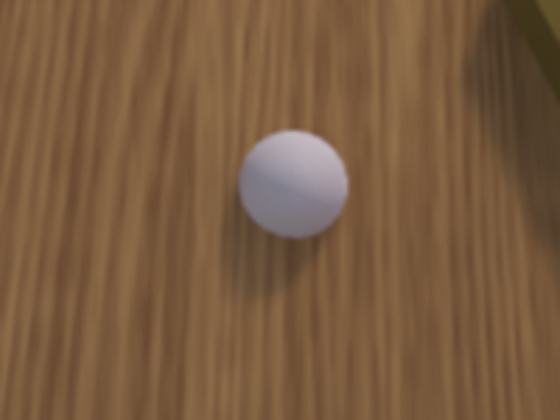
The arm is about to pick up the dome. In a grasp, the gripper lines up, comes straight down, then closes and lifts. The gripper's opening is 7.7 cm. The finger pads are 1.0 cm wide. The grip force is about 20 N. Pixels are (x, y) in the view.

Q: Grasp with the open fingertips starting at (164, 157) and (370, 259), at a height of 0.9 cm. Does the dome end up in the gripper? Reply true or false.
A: false
